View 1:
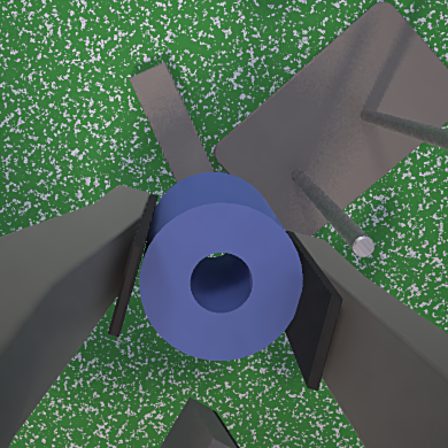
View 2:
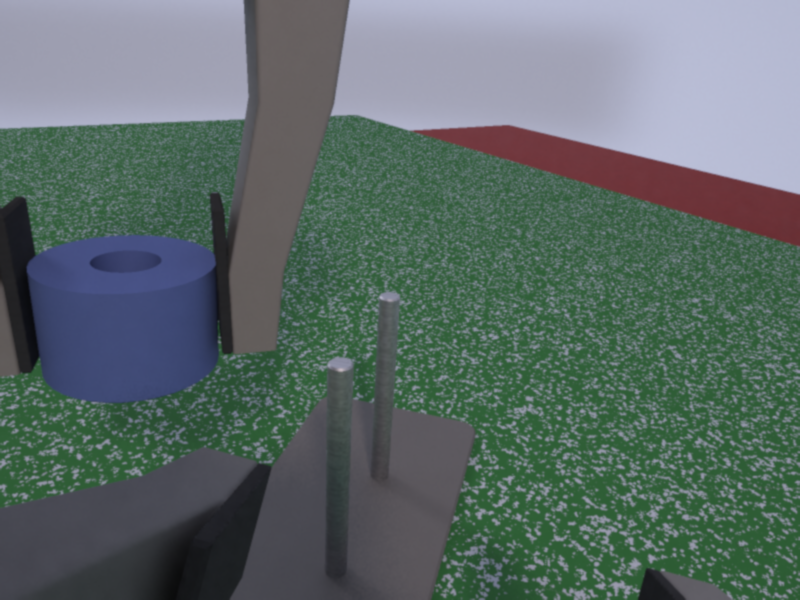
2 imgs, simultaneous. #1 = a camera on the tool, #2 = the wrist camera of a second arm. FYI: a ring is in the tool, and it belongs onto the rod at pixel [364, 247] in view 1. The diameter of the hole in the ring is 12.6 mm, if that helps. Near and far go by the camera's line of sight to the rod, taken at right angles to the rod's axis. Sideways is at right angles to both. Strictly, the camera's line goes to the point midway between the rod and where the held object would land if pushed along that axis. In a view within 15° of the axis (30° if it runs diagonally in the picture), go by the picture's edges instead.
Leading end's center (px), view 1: [212, 233]
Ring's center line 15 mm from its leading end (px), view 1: [218, 265]
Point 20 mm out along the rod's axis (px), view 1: [406, 293]
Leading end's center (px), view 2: [134, 360]
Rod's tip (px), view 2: [340, 362]
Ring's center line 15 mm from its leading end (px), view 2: [128, 291]
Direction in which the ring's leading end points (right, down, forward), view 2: [-0.09, 0.92, 0.38]
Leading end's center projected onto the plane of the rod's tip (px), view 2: [139, 393]
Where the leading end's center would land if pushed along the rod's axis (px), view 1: [211, 220]
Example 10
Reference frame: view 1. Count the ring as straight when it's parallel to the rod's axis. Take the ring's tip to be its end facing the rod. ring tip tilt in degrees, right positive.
-2.4
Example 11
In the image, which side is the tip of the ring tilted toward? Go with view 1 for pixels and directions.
Left
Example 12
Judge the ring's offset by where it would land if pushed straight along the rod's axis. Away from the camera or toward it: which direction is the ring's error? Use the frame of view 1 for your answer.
Toward the camera.
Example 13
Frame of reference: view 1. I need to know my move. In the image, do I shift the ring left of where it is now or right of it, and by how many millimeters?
Right of it, 34.4 mm
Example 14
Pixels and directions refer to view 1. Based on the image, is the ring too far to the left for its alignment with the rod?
Yes
